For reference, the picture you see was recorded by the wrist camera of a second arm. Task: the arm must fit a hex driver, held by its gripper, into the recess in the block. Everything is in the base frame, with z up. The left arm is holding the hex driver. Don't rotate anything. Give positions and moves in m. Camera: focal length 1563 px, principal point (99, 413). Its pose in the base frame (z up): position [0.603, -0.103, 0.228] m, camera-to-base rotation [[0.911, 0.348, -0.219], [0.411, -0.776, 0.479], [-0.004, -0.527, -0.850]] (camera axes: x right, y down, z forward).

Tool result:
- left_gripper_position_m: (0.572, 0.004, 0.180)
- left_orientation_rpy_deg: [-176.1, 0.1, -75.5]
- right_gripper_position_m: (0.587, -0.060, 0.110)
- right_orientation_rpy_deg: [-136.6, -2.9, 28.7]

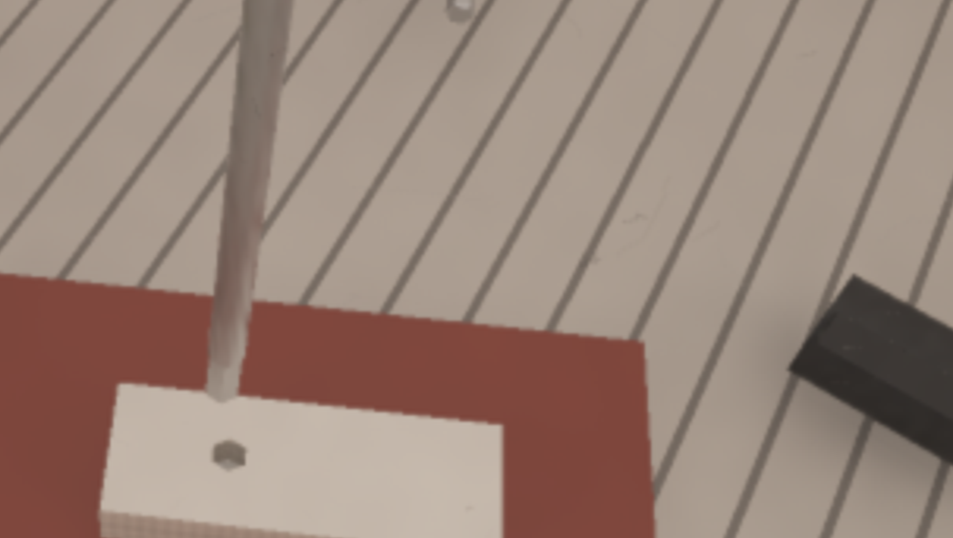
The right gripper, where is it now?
(0.587, -0.060, 0.110)
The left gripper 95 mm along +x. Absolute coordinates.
(0.667, 0.004, 0.180)
